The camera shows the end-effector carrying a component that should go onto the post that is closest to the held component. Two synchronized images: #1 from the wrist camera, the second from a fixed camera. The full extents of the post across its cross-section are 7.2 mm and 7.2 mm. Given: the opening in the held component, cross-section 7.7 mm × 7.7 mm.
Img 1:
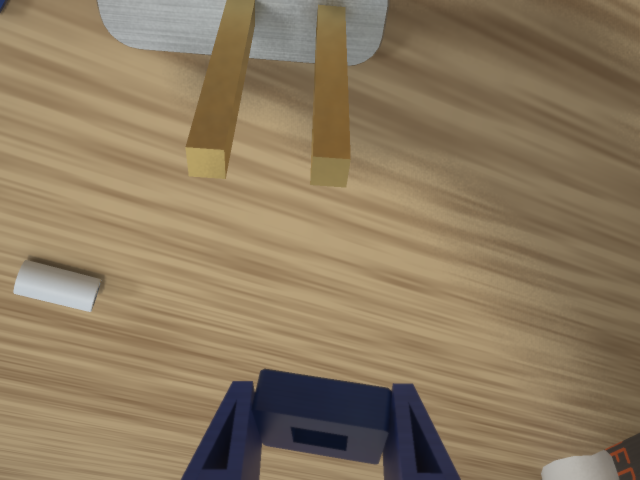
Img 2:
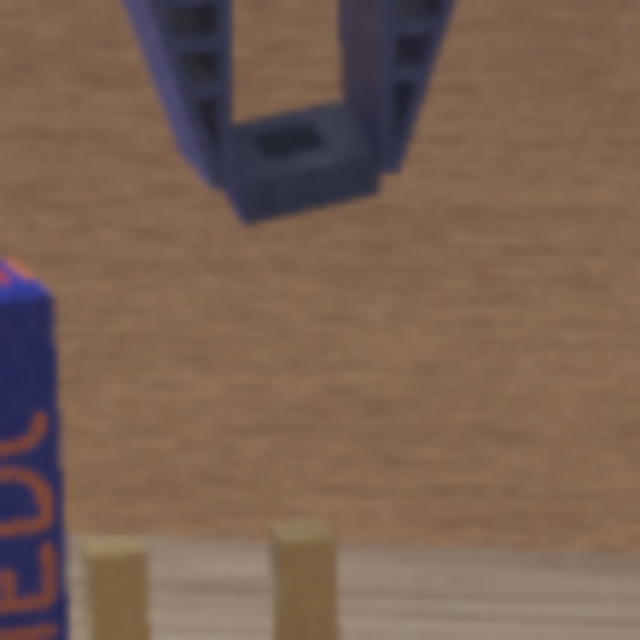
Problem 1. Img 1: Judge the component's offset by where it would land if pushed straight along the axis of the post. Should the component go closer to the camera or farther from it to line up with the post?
Closer

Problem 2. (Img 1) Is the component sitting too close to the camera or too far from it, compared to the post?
Too far

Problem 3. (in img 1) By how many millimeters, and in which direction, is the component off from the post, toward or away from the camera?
3 mm away from the camera

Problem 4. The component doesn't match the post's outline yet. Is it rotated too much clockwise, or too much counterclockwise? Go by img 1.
It's rotated too much counterclockwise.

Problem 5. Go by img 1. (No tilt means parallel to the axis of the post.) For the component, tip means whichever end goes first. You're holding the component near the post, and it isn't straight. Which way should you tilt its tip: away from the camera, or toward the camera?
away

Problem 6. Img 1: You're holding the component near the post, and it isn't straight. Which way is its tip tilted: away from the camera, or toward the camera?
toward

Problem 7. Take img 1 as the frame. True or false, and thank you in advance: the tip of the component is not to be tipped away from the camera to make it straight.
False

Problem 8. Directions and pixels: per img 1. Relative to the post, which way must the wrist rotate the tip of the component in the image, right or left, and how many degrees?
Left, 9 degrees

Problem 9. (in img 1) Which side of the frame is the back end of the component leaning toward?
Left
